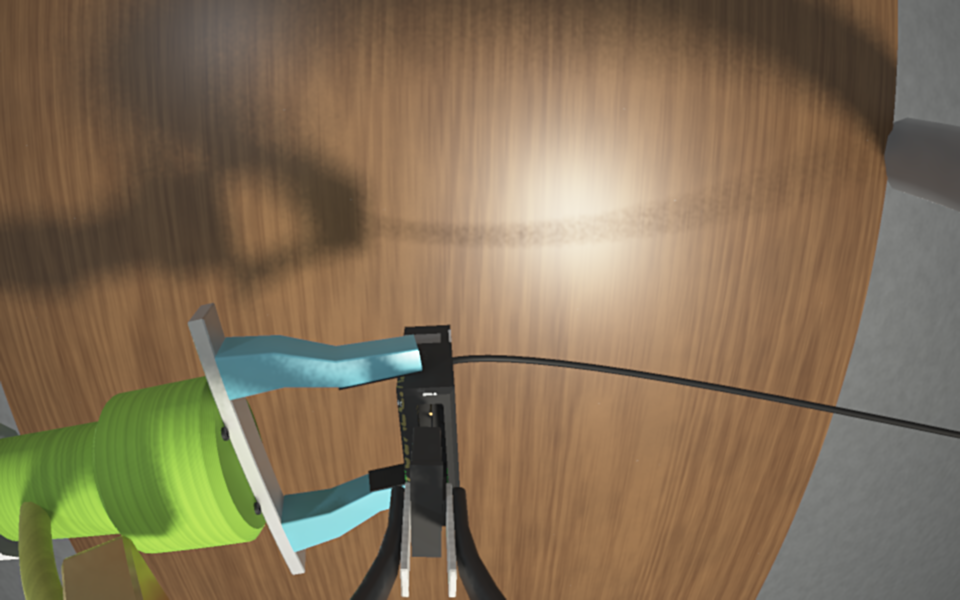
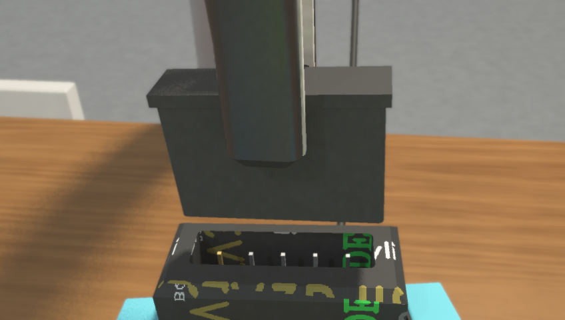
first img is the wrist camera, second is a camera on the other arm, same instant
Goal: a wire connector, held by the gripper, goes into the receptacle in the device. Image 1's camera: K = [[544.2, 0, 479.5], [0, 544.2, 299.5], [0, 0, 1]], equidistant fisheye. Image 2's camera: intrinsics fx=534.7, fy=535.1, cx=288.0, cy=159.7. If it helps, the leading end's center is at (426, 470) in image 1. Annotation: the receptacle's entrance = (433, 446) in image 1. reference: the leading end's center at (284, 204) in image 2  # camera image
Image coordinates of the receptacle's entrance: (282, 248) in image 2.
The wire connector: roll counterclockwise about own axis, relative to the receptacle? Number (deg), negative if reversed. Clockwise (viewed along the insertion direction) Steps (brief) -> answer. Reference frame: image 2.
Across its leading end, its midline runs from (190, 201) to (384, 207)
Matched to the receptacle, that would run from (188, 206) to (383, 202)
So it's rolled about 4° clockwise
Final answer: -4

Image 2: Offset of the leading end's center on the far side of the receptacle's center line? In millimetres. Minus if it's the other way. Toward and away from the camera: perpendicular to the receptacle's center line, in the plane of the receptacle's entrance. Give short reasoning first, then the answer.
Image 2: leading end at (284, 204), receptacle at (282, 248)
Image 1: leading end at (426, 470), receptacle at (433, 446)
Let g be the gap along the axis, d the offset away from image 2's camera, and s the offset to the right in image 2
s ≈ 0.8 mm
In image 2 it looks 7.2 mm out along the axis: 0.72 g + 0.69 d = 7.2
In image 1 it looks -2.1 mm across the axis (right is positive): 0.98 d + 0.19 s = -2.1
Solving: g = 12.2 mm, d = -2.3 mm
Final answer: -2.3

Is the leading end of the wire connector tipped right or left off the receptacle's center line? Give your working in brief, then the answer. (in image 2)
Leading end at (284, 204)
10 mm back along its center line: (278, 154)
If it were straight, that would be at (280, 155)
The difference has a component of 2.5 px left
At about 6.36 px/mm, that's 2.5 / 6.36 = 0.4 mm
Its rear end leans asin(0.4 / 10) = 2° that way, so its leading end points right
Final answer: Right

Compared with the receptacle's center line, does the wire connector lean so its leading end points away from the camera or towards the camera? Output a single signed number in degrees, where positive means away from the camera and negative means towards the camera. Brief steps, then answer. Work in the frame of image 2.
Leading end at (284, 204)
10 mm back along its center line: (278, 154)
If it were straight, that would be at (280, 155)
The difference has a component of 0.3 px away from the camera
At about 3.54 px/mm, that's 0.3 / 3.54 = 0.1 mm
Its rear end leans asin(0.1 / 10) = 1° that way, so its leading end points towards the camera
Final answer: -1

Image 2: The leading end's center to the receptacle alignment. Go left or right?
Left

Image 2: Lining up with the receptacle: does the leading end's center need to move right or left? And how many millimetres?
Left, 0.8 mm

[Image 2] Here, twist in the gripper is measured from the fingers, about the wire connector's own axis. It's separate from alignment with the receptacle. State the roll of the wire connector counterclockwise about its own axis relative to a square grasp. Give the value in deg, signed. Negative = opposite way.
0
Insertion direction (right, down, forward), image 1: [-0.08, -0.32, 0.94]
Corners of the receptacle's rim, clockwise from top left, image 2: (198, 230), (372, 233), (375, 268), (187, 263)
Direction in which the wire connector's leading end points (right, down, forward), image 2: [0.08, 0.83, 0.56]
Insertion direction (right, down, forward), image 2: [0.04, 0.82, 0.56]
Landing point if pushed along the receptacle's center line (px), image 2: (287, 257)
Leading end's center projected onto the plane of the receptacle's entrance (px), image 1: (426, 449)

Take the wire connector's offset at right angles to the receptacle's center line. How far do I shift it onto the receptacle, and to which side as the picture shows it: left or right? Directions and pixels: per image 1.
2.1 mm to the right

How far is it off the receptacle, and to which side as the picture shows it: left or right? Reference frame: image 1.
2.1 mm to the left
